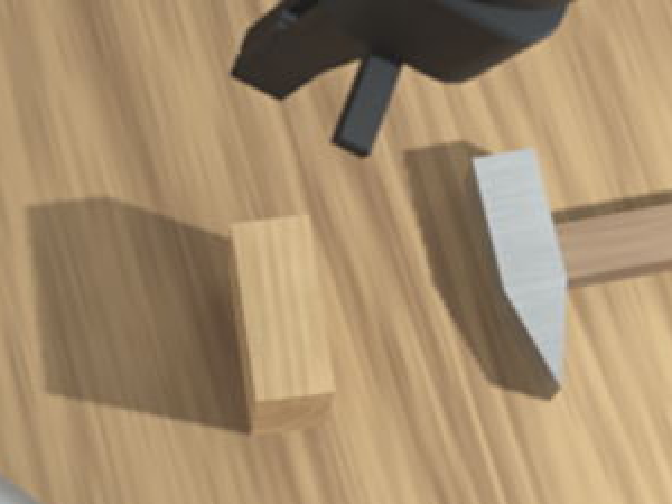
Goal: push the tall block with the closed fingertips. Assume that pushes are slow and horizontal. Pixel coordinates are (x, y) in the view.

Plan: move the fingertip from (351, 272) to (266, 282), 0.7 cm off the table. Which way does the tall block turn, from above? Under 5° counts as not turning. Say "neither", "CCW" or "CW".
CCW
